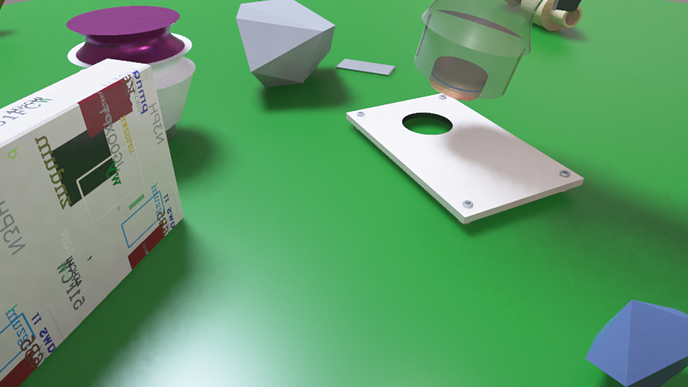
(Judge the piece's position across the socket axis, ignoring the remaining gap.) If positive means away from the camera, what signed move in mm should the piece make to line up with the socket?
+4 mm
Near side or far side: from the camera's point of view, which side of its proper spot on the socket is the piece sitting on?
Near side
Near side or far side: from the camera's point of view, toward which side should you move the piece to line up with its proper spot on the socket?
Far side
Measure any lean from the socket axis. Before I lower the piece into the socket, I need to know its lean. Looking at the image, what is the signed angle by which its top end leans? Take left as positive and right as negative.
-12°
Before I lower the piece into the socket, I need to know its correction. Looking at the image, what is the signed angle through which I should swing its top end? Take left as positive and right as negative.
12°
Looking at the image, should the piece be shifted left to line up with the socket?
Yes
